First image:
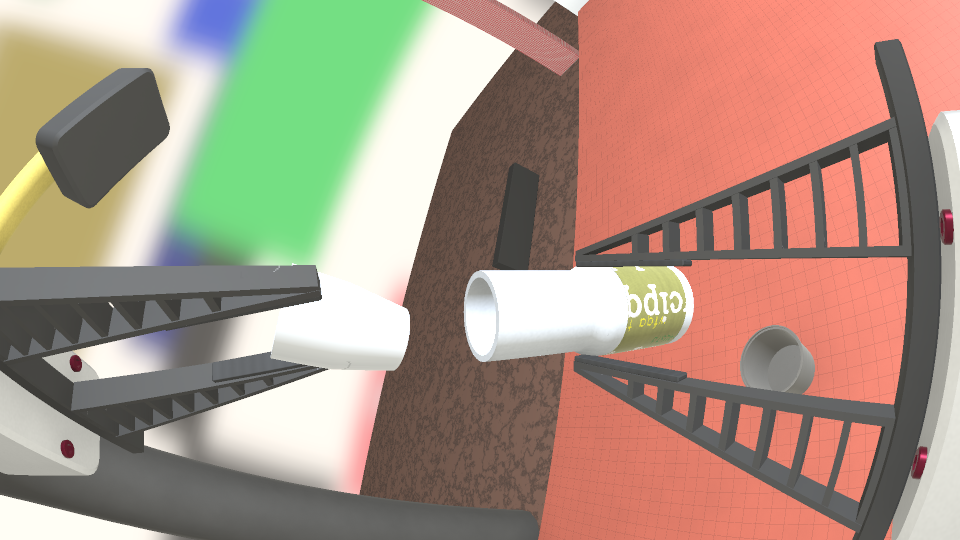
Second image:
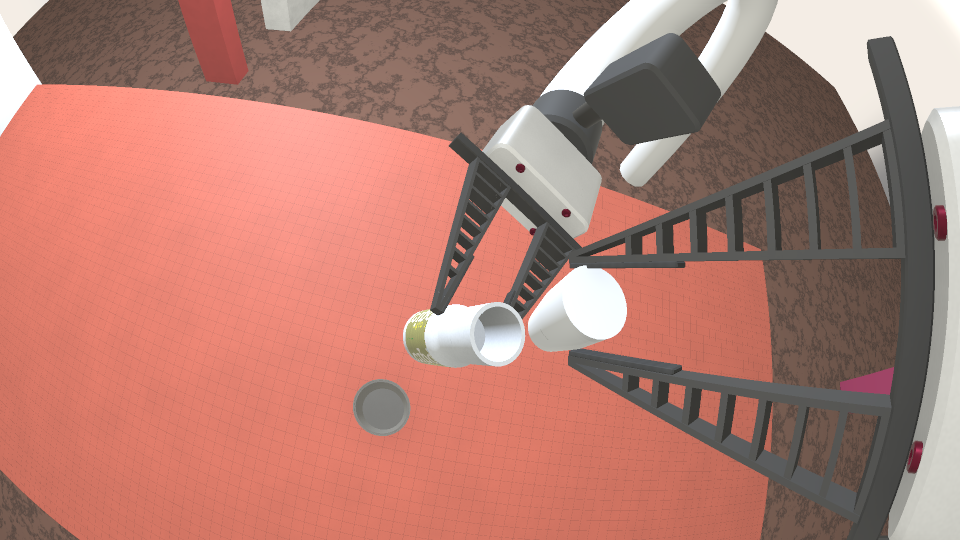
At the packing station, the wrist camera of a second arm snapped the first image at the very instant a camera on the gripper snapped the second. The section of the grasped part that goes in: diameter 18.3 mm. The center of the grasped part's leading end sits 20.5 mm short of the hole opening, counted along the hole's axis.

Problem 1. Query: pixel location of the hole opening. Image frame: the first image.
(479, 316)
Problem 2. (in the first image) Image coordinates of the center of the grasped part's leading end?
(397, 339)
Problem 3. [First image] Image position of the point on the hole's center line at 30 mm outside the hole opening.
(352, 321)
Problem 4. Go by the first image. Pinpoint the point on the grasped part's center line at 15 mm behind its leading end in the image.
(330, 323)
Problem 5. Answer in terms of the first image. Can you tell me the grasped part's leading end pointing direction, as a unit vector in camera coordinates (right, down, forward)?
[0.85, 0.27, 0.45]
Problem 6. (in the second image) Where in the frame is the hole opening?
(498, 334)
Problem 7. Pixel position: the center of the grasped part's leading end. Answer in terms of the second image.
(548, 329)
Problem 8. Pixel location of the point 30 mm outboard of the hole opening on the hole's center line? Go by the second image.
(556, 330)
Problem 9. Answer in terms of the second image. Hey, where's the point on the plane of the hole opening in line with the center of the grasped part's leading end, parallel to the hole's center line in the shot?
(511, 331)
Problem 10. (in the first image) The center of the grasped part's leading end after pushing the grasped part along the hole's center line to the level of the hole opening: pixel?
(485, 334)
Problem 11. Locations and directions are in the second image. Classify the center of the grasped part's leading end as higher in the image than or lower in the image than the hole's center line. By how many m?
0.0005 m higher
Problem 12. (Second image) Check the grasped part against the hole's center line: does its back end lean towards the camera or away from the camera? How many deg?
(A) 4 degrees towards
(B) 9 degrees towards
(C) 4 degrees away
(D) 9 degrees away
B
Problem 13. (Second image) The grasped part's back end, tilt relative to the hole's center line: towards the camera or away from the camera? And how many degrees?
9 degrees towards
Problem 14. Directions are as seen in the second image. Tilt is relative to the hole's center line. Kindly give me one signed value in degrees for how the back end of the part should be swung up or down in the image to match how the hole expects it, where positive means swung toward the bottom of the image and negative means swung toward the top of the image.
+13°
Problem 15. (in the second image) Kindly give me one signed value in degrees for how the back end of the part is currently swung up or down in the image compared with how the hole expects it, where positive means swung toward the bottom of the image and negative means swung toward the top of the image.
-13°
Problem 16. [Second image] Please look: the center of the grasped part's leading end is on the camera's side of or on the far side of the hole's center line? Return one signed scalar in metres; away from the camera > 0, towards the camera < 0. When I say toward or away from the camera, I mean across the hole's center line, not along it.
+0.0051
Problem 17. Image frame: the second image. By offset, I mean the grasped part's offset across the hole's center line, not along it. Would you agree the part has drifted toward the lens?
No
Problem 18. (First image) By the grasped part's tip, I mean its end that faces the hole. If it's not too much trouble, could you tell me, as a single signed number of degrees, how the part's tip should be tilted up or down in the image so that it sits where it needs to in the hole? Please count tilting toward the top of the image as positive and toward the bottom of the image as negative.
+14°
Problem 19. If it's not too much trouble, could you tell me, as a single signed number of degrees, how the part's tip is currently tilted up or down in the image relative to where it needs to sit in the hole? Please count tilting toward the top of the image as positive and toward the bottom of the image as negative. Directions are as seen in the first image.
-14°
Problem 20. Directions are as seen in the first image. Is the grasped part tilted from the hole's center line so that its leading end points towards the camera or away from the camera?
Away
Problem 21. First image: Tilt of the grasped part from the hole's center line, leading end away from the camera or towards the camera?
Away
